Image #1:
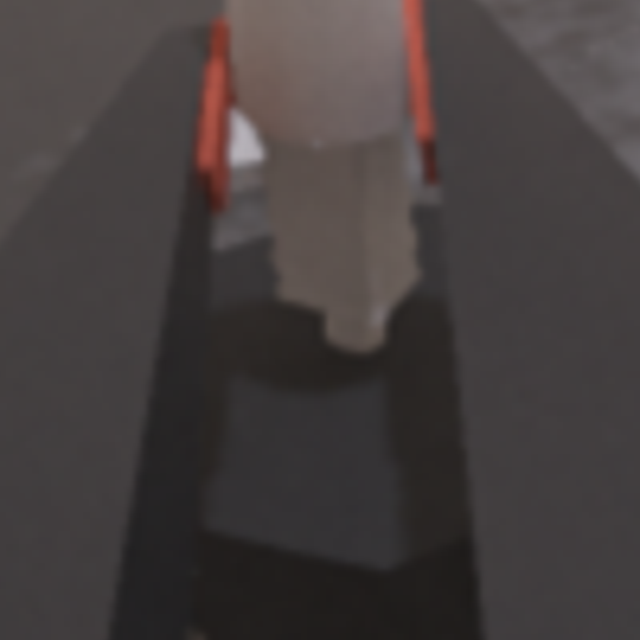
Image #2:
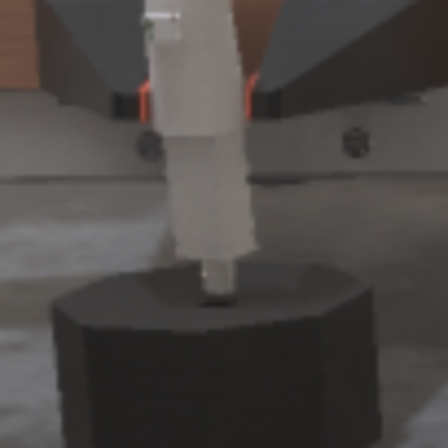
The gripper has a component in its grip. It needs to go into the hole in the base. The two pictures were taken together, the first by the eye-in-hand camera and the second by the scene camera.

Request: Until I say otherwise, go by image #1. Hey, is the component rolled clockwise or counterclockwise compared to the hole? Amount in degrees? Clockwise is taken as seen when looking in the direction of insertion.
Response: Can't tell exactly from this view: probably between 41 degrees clockwise and 2 degrees counterclockwise. I'd look again from closer, or from another side.
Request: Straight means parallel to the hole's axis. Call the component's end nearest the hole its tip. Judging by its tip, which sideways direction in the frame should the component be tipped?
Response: Right
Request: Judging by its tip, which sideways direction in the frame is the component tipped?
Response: Left
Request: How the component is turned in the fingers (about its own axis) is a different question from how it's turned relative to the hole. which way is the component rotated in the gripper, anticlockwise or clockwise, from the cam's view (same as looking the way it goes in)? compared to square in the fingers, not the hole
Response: clockwise
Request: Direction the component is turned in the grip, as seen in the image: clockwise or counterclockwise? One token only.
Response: clockwise
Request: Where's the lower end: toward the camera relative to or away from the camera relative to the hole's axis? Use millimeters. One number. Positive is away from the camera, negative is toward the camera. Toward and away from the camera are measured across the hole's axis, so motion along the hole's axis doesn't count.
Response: -4.5
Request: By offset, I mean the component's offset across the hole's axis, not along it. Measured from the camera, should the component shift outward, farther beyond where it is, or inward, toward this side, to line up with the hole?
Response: Outward
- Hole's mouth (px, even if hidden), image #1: [356, 309]
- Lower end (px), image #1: [355, 336]
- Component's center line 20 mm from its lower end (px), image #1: [330, 135]
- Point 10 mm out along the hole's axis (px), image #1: [340, 218]
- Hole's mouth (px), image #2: [218, 304]
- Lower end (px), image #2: [221, 290]
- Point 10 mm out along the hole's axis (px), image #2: [212, 233]
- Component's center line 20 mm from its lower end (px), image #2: [204, 149]
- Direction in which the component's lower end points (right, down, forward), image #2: [0.05, 0.95, 0.31]
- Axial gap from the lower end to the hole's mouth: 1.0 mm
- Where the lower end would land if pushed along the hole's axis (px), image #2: [221, 296]
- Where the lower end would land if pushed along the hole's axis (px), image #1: [357, 344]
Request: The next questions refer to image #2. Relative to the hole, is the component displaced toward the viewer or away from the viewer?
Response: Away from the viewer
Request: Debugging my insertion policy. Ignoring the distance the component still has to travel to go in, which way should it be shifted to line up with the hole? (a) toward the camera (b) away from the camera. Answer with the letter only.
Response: a
